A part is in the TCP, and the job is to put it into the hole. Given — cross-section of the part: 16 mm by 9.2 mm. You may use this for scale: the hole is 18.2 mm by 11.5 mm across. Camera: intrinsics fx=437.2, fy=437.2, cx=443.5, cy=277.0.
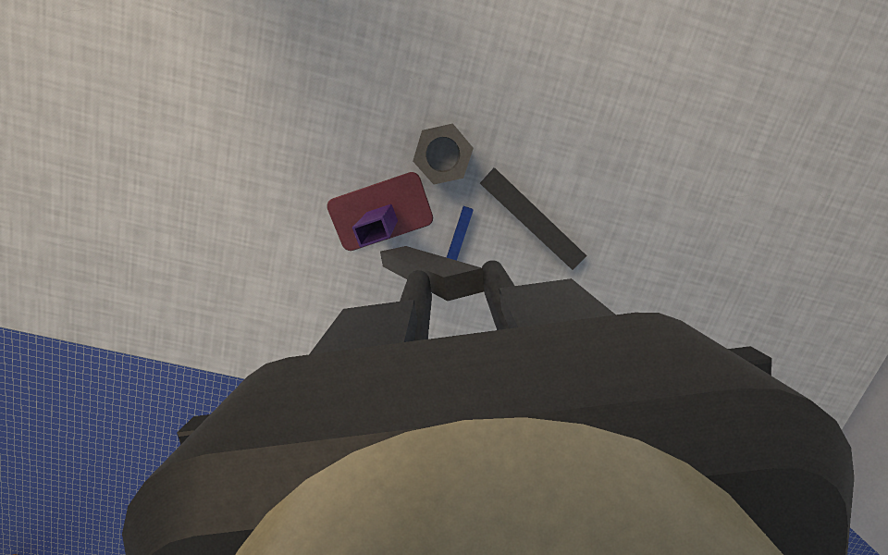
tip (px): x=394, y=256
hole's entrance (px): x=371, y=232
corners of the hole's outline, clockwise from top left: x=354, y=228, x=381, y=219, x=387, y=236, x=361, y=244
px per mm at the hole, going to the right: 1.6
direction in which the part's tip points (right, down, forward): [-0.36, -0.15, 0.92]
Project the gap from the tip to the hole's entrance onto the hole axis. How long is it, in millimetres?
Unclear from nearly end-on: roughly 11 to 41 mm. A look from the side would settle it.
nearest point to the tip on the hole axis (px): x=364, y=242
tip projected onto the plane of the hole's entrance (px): x=398, y=244
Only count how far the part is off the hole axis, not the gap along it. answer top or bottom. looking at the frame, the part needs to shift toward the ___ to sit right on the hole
top
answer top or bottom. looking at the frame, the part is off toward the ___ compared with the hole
bottom
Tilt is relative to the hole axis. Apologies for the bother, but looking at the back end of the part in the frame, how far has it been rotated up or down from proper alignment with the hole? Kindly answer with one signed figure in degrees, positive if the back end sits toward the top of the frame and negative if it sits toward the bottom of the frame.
+7°
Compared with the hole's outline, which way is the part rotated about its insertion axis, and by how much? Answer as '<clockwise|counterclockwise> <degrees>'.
clockwise 10
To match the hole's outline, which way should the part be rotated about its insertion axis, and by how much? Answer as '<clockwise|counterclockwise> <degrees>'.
counterclockwise 10
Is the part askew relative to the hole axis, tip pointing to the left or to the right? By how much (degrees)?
20° left
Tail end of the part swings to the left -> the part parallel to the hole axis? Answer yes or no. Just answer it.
yes
